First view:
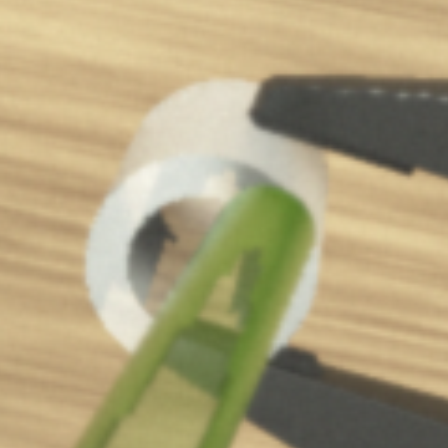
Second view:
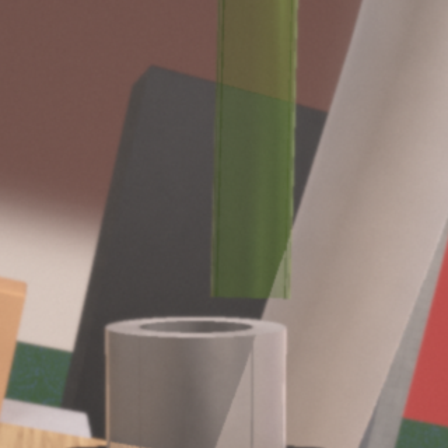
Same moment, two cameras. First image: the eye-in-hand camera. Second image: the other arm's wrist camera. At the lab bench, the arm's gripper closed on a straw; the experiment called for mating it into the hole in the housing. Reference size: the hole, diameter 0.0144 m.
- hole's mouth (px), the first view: [200, 267]
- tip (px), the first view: [265, 234]
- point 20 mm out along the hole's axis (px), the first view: [182, 329]
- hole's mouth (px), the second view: [196, 326]
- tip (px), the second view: [250, 297]
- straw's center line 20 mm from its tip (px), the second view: [254, 131]
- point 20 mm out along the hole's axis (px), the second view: [196, 165]
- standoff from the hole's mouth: 3.9 mm
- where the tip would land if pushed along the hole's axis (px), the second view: [250, 330]
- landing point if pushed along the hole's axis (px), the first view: [267, 223]

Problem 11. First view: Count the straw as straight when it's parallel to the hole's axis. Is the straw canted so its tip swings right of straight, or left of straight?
Right

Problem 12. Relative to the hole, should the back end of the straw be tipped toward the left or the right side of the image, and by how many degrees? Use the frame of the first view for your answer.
Toward the right side, 4 degrees

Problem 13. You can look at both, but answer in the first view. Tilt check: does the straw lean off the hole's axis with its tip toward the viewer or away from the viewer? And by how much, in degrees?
2° away

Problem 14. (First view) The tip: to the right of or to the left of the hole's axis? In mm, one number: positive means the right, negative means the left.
5.2

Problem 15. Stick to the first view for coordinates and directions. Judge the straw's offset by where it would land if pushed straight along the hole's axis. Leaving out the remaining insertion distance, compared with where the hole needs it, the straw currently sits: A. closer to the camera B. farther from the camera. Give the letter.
A

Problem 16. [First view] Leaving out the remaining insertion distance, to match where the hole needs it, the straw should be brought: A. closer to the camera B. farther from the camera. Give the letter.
B

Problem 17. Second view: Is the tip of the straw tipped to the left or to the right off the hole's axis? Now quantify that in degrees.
1° left

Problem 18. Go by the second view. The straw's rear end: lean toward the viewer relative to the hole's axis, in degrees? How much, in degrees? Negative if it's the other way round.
-4

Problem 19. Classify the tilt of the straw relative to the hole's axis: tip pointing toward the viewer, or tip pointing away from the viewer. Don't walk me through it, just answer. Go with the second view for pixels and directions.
toward
